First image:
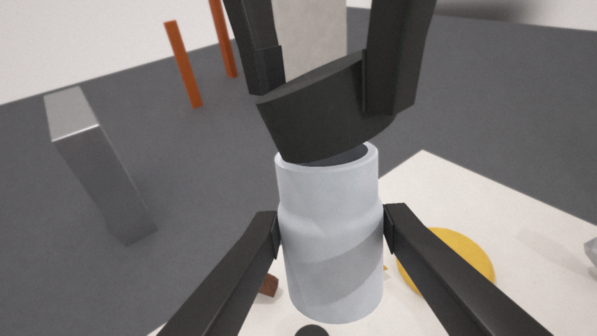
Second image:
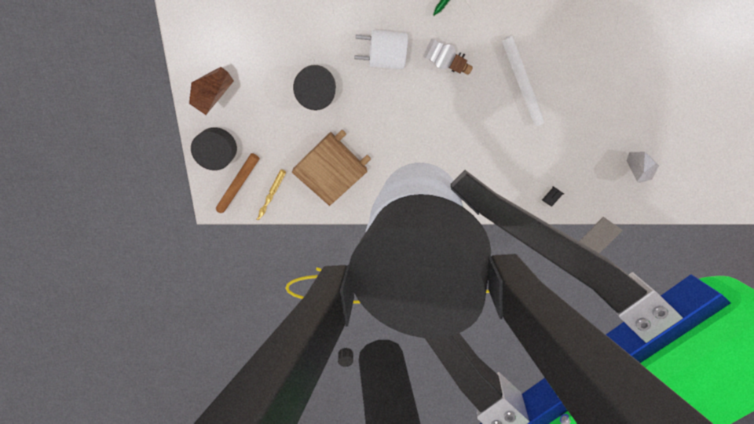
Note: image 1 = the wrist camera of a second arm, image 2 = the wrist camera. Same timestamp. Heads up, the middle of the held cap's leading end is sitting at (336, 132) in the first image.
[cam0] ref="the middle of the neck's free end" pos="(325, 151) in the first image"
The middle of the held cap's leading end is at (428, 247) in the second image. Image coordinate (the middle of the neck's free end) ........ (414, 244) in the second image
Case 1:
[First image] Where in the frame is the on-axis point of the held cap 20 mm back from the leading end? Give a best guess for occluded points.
(314, 79)
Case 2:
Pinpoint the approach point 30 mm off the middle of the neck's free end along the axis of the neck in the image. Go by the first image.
(318, 66)
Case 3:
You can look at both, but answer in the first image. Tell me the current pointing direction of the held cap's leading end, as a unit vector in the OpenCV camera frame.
[0.41, 0.85, 0.34]
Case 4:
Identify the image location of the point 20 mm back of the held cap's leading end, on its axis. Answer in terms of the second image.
(414, 284)
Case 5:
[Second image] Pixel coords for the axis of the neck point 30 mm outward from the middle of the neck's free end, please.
(410, 279)
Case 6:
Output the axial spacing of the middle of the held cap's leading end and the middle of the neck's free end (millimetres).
7.4 mm
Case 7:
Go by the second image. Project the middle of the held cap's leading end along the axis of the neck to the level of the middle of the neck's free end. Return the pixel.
(428, 240)
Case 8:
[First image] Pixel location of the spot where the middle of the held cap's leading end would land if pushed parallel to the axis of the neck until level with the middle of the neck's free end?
(337, 152)
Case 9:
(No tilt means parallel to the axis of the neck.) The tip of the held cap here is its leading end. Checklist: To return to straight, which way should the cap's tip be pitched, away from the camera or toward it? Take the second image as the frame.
The tip should be pitched 15° away from the camera.
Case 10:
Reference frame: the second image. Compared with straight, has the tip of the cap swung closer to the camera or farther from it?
closer
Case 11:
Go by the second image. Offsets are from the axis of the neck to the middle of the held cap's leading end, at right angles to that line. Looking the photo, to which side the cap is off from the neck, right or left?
Right
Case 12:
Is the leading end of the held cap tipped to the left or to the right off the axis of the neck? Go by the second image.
right
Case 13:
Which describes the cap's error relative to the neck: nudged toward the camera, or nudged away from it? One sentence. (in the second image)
It's nudged toward the camera.
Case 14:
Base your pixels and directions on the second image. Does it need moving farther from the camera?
Yes.
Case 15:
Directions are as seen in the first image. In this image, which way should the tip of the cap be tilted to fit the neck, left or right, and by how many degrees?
Left, 18 degrees
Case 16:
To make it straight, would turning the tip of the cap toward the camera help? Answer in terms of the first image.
Yes
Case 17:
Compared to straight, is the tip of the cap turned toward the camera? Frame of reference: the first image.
No
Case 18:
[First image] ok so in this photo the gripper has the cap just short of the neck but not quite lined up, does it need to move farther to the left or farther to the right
farther to the left
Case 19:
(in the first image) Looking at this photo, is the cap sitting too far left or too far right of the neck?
It's sitting too far right.
